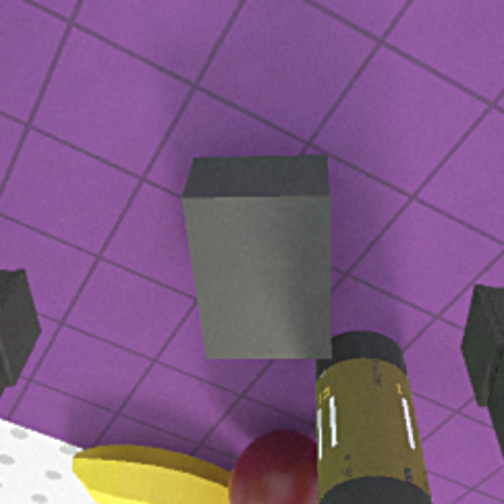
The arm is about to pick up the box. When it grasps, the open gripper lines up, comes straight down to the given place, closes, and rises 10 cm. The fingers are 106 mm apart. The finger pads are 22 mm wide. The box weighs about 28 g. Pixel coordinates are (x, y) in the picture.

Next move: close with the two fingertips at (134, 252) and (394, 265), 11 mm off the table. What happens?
It's held firmly, and lifts cleanly.
